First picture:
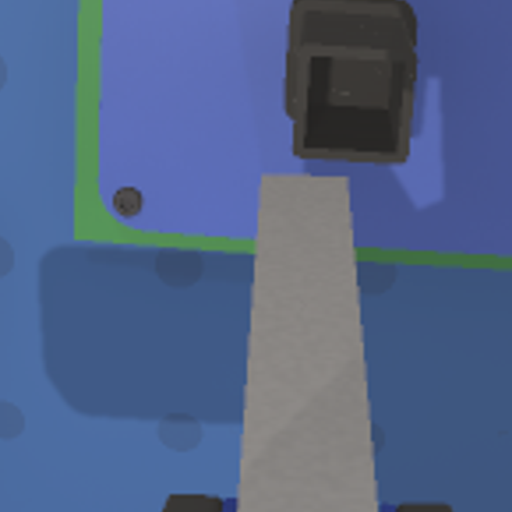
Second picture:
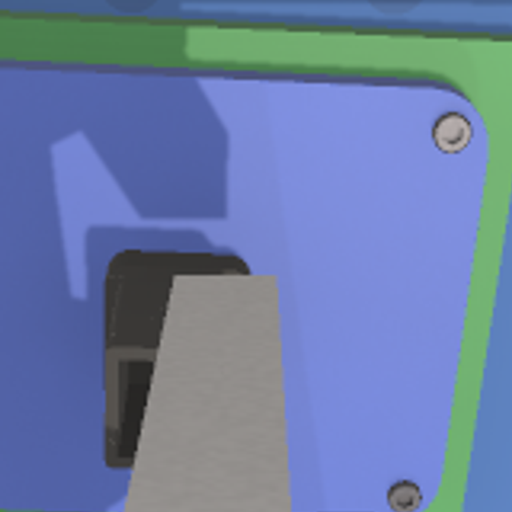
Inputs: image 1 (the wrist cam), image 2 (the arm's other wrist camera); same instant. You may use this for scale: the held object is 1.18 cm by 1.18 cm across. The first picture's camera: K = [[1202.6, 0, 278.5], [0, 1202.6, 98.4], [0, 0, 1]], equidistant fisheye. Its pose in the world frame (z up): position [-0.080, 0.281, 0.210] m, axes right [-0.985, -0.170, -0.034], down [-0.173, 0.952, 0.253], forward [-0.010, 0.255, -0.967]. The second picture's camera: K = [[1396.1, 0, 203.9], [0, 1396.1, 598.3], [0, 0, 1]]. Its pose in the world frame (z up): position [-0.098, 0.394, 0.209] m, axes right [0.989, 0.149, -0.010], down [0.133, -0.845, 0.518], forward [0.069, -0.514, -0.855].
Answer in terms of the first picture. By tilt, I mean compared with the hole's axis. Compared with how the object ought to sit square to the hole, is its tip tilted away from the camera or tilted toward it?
Toward it
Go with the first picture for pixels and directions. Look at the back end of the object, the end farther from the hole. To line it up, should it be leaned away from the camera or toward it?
Toward it
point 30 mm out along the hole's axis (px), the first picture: [361, 171]
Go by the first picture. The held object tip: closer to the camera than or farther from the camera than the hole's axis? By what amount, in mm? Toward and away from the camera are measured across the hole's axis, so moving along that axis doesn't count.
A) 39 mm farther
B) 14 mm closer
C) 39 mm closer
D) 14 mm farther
D
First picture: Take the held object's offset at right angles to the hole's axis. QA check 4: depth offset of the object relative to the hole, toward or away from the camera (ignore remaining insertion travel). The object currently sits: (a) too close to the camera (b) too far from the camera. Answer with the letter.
b
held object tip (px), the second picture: [225, 325]
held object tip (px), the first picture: [302, 214]
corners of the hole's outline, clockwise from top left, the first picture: [310, 55], [405, 62], [397, 153], [303, 147]
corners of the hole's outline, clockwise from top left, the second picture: [118, 359], [226, 364], [221, 461], [117, 457]
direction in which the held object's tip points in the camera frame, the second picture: [0.03, -0.44, 0.90]
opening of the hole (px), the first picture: [354, 105]
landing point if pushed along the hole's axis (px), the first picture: [303, 197]
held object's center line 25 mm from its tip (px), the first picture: [303, 302]
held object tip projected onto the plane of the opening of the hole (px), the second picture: [225, 305]
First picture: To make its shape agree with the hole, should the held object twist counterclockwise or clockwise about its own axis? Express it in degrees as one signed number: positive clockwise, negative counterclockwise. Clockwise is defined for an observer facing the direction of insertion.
2.4
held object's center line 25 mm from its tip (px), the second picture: [220, 392]
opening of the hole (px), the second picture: [170, 411]
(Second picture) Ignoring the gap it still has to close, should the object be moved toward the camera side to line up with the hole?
No
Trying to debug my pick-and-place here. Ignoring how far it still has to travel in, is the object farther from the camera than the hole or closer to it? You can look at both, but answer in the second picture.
Closer
